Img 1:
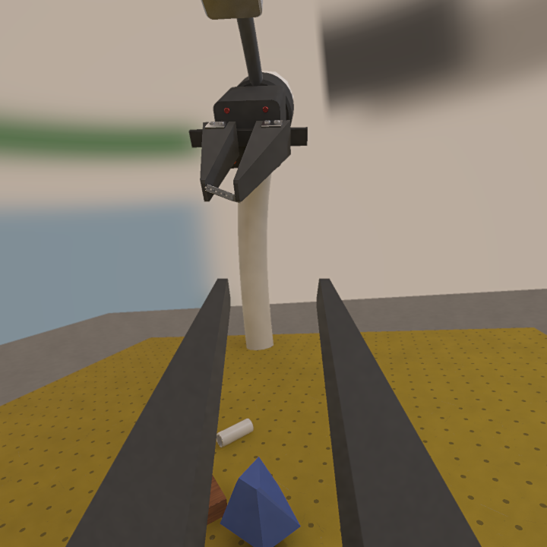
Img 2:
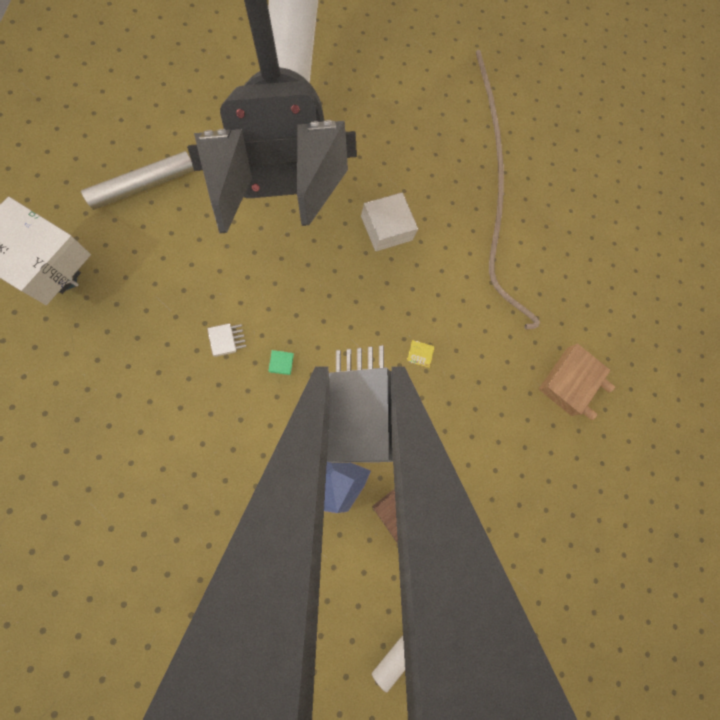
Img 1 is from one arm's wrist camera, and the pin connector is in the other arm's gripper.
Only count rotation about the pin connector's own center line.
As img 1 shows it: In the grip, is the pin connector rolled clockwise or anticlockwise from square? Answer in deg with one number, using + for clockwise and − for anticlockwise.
20.1
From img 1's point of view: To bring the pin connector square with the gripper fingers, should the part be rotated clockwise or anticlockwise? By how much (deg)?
anticlockwise, 20.1°
